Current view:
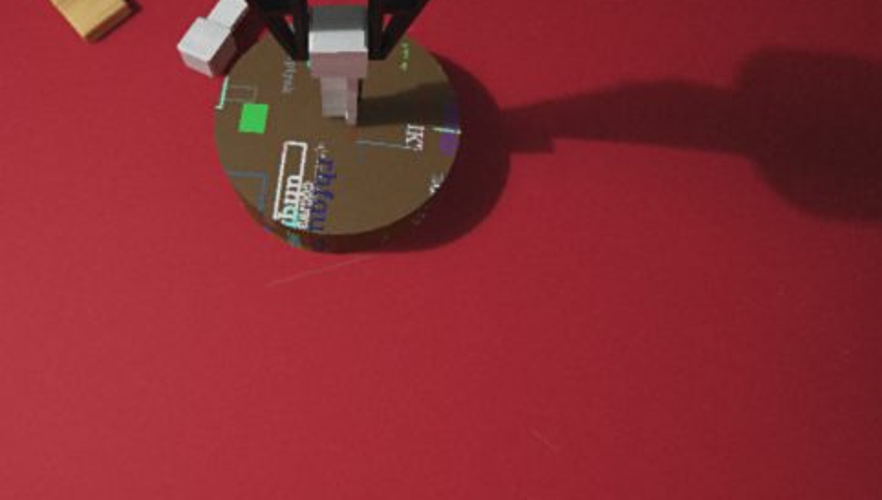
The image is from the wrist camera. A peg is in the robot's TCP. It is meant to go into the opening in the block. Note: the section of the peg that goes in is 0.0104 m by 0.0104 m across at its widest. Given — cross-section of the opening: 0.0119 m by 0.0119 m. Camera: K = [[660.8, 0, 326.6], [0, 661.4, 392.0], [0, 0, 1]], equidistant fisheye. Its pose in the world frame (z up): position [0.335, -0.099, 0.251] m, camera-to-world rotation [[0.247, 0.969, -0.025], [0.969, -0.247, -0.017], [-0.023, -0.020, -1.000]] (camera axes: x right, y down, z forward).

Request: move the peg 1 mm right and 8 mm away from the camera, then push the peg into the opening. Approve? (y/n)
No. Turn the peg 7 degrees clockwise, as seen from its upper end. Then make that move, and push it straight in.
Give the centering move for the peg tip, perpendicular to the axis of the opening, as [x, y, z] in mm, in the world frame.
[-7.5, 3.3, 0.0]
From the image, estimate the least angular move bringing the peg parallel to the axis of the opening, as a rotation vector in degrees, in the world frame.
[0, 0, 0]
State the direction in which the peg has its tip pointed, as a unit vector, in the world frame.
[0.00, 0.00, -1.00]
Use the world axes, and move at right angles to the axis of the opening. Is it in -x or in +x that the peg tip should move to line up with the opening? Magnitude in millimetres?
8 mm -x
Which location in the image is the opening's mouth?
(343, 92)
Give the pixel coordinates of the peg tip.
(339, 110)
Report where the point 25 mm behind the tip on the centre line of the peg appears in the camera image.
(338, 74)
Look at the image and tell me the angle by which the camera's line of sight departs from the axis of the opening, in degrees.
27
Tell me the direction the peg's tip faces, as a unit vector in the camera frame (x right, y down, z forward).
[0.02, 0.02, 1.00]
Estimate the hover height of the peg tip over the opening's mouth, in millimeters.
3
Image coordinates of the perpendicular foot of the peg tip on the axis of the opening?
(343, 88)
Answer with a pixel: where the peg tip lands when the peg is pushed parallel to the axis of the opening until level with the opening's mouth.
(339, 113)
